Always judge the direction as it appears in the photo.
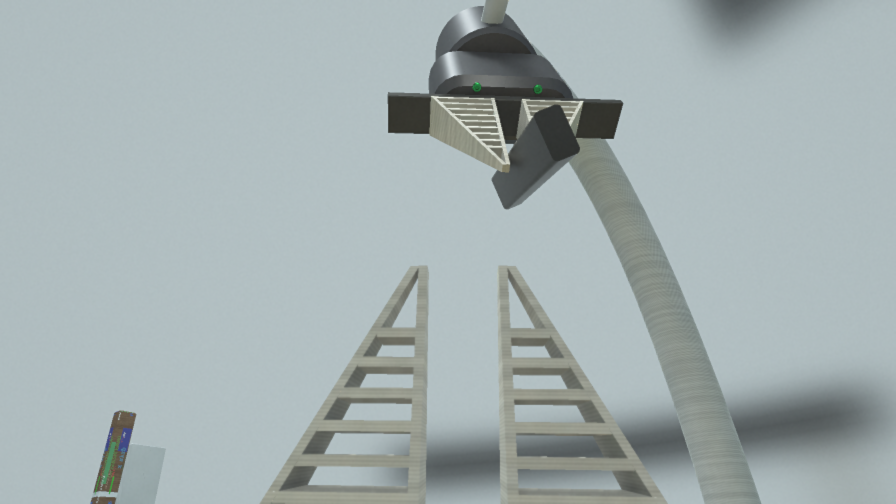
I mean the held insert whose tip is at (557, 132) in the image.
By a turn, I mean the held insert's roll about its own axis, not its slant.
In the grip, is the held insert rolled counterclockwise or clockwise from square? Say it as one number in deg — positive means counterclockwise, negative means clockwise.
23

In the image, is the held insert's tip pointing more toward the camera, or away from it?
Toward
